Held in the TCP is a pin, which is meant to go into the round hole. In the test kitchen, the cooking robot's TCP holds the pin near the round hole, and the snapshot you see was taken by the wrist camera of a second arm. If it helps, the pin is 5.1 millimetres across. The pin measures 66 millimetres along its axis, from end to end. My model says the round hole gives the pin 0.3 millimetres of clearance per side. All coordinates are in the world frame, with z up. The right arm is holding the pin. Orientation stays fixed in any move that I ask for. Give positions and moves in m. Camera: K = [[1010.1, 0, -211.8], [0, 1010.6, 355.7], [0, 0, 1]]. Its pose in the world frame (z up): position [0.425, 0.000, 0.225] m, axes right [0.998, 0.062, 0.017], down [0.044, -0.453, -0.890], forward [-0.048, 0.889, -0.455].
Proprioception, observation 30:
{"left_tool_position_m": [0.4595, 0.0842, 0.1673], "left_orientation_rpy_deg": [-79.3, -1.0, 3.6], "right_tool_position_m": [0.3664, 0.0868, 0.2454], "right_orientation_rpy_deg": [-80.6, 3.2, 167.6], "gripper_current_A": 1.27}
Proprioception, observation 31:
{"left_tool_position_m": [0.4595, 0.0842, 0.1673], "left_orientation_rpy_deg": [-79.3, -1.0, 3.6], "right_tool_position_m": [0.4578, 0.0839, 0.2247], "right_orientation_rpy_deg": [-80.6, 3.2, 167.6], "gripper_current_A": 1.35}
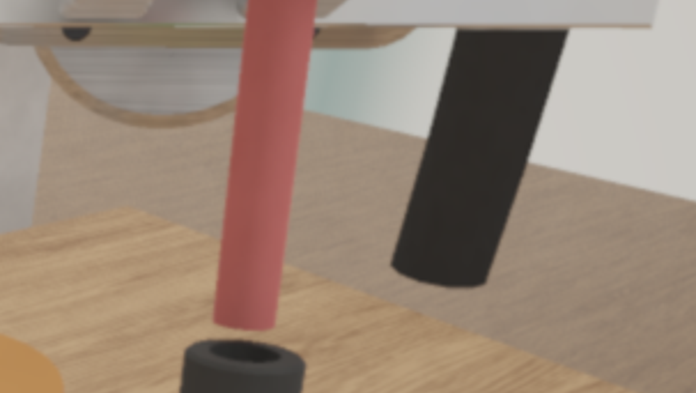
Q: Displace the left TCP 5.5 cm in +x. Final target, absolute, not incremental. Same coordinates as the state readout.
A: [0.5145, 0.0842, 0.1673]
